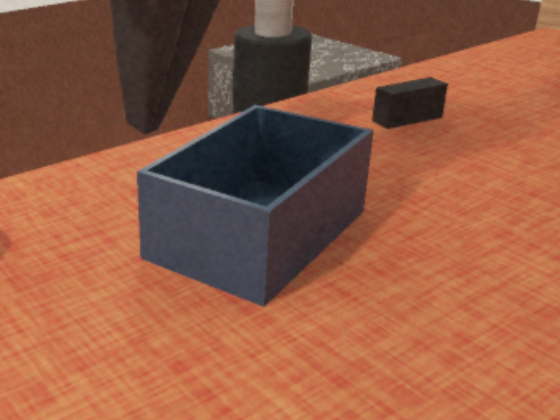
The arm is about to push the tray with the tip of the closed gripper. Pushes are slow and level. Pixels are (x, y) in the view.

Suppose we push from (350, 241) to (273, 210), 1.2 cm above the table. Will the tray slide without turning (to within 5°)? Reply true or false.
false
